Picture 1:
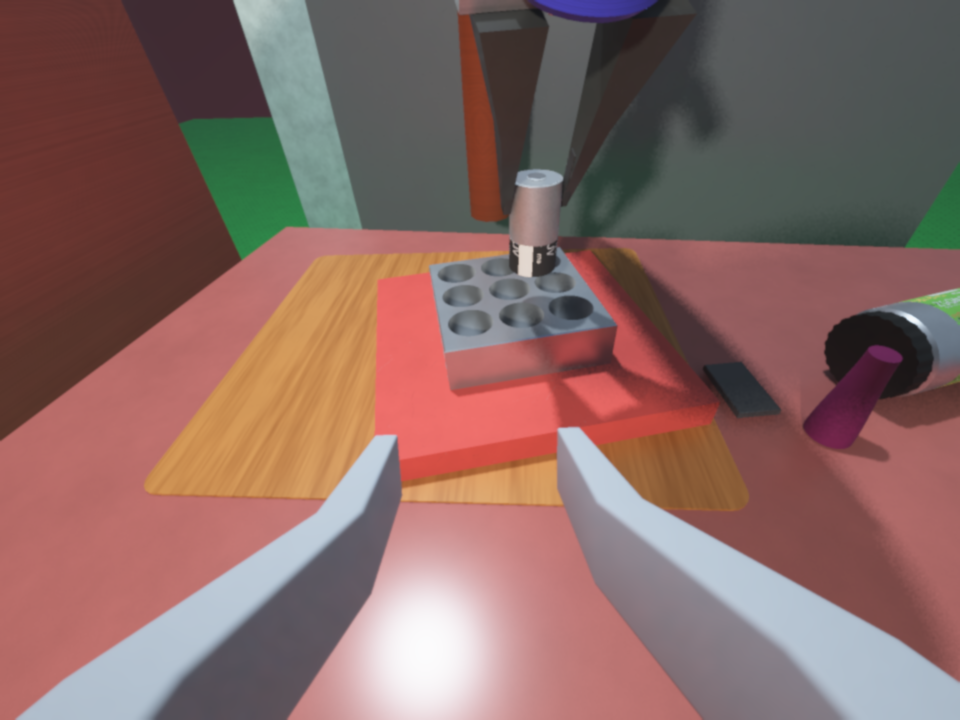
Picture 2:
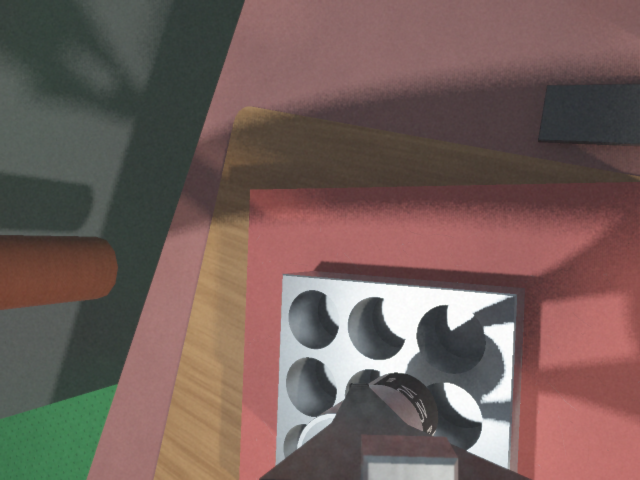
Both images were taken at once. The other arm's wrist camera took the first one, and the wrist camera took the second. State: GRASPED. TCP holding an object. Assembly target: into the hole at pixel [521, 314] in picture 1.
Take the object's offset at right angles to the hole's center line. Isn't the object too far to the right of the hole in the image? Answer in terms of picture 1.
Yes
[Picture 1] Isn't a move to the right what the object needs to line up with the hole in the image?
No
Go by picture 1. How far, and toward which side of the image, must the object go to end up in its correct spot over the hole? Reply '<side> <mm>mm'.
left 7.2mm
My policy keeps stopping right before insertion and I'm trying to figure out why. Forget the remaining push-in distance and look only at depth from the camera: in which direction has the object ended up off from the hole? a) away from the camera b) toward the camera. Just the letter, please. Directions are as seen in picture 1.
a
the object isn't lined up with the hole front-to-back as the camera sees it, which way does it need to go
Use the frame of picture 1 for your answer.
forward, toward the camera
